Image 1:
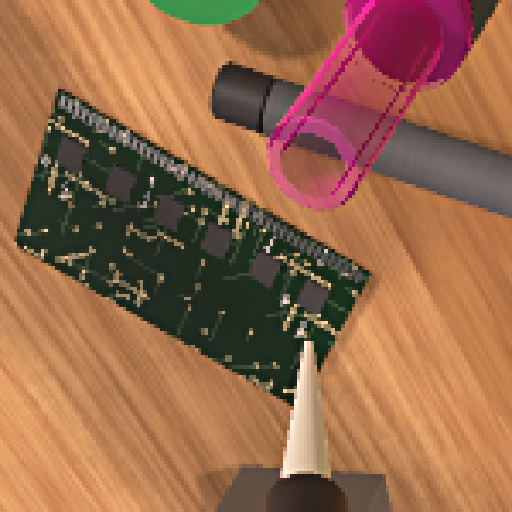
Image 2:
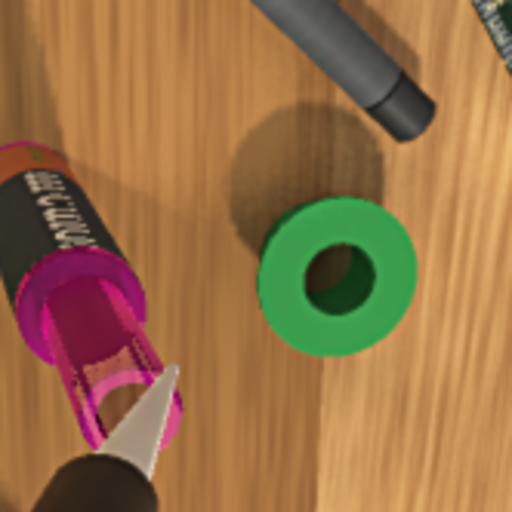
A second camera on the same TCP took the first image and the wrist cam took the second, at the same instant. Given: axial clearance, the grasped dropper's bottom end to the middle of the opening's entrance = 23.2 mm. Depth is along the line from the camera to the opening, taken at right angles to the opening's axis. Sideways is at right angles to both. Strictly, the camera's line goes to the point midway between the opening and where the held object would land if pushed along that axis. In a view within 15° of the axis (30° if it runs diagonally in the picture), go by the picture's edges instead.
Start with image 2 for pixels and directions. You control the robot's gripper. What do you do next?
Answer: Tilt the grasped dropper's rear end 17° to the right and 12° away from the viewer, pivoting on its tip. Move the grasped dropper 7 mm to the left and 14 mm away from the viewer. Then slide it straight in.
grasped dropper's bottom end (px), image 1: [308, 346]
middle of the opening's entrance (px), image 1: [312, 165]
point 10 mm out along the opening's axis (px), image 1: [288, 200]
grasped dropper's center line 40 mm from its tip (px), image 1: [306, 500]
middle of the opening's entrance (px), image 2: [132, 415]
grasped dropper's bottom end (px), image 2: [173, 368]
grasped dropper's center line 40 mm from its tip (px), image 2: [106, 497]
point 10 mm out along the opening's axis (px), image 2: [145, 444]
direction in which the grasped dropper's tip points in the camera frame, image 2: [0.01, -0.33, 0.94]
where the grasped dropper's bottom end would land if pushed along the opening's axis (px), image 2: [137, 308]
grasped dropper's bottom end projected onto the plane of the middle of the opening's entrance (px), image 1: [360, 259]
